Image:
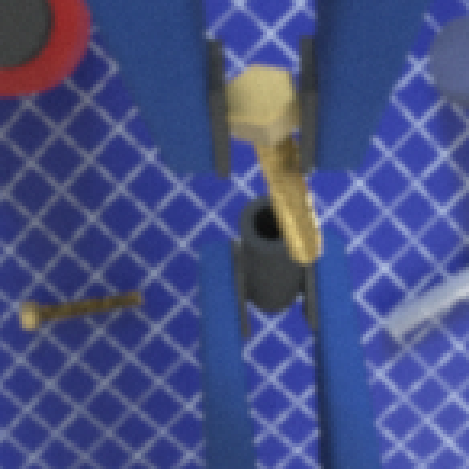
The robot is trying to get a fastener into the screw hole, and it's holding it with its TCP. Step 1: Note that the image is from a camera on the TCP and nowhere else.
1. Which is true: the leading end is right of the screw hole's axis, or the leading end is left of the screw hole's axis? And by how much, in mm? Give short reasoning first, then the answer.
Leading end at (306, 248), screw hole at (272, 222)
Gap along the axis ≈ 0.6 mm
Pushed straight in, it lands at (306, 250)
Its miss has a component of 35.0 px right
Scale that way ≈ 5.57 px/mm
Offset = 35.0 / 5.57 = 6.3 mm
=> 6.3 mm right
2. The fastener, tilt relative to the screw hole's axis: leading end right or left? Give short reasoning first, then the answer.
Leading end at (306, 248)
30 mm back along its center line: (277, 152)
If it were straight, that would be at (314, 160)
The difference has a component of 37.1 px left
At about 7.04 px/mm, that's 37.1 / 7.04 = 5.3 mm
Its back end leans asin(5.3 / 30) = 10° that way, so its leading end points right
=> right
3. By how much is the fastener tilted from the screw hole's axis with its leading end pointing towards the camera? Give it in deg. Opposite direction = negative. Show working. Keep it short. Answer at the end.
If it were straight, the fastener would be seen about 25° from end-on
It's seen about 28° from end-on
Its back end leans 28 - 25 = 3° farther from the camera, so its leading end points closer to the camera
=> 3
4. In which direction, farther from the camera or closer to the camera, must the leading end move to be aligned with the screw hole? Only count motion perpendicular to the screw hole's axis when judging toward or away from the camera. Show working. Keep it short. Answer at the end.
Leading end at (306, 248), screw hole at (272, 222)
Gap along the axis ≈ 0.6 mm
Pushed straight in, it lands at (306, 250)
Its miss has a component of 26.3 px closer to the camera
Scale that way ≈ 5.01 px/mm
Offset = 26.3 / 5.01 = 5.2 mm
=> farther
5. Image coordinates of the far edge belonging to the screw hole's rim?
(273, 204)
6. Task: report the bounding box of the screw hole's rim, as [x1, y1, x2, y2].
[251, 204, 292, 240]
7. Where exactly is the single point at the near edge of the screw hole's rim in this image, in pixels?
(271, 240)
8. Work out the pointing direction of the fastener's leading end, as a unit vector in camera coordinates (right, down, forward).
[0.21, 0.37, 0.90]
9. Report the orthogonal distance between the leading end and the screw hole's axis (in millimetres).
8.2
